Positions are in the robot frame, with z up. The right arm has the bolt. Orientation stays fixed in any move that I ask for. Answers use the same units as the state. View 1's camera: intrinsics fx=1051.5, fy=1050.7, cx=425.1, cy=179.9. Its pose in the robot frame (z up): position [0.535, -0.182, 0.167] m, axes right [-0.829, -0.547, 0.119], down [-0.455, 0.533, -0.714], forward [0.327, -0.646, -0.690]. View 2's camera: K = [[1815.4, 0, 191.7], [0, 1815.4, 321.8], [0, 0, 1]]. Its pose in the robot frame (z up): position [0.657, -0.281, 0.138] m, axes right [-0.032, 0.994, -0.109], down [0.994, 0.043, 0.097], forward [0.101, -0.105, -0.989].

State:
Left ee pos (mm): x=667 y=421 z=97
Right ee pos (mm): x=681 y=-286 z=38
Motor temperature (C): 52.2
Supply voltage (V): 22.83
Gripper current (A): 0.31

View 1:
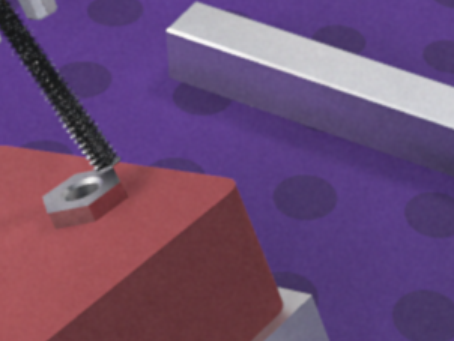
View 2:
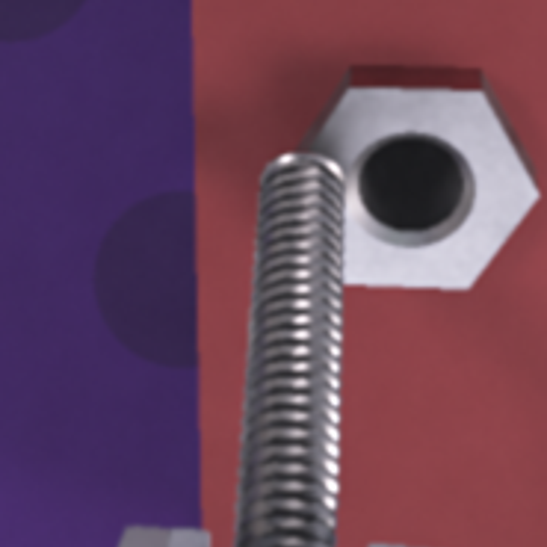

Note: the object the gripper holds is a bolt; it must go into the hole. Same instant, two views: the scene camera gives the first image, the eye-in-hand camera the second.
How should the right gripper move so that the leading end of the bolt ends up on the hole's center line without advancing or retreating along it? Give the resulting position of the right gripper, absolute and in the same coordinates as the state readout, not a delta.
x=682 y=-279 z=38
